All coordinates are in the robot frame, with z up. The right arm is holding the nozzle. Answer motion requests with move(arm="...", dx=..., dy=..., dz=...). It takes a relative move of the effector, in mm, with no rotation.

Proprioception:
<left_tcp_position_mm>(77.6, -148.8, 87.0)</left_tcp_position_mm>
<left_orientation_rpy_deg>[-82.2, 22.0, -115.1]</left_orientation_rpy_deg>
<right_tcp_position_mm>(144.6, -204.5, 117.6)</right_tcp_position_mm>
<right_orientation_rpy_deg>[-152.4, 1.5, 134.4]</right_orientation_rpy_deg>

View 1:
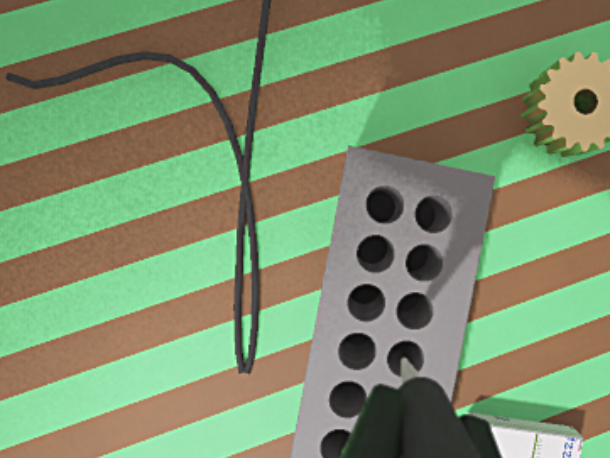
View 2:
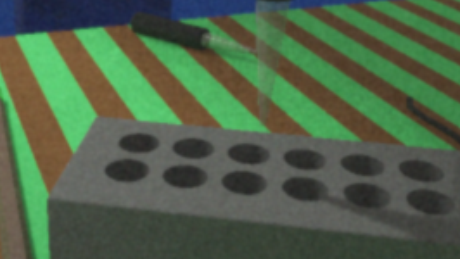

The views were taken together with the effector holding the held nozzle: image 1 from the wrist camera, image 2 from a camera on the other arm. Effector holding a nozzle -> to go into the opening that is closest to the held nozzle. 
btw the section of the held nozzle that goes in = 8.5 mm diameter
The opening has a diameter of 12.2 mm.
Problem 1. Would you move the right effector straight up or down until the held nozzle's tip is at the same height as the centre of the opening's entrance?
move(arm="right", dx=0.0, dy=0.0, dz=-16.1)
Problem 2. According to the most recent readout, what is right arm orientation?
[-152.4, 1.5, 134.4]
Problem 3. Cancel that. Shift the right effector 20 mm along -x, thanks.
move(arm="right", dx=-20.0, dy=0.0, dz=0.0)
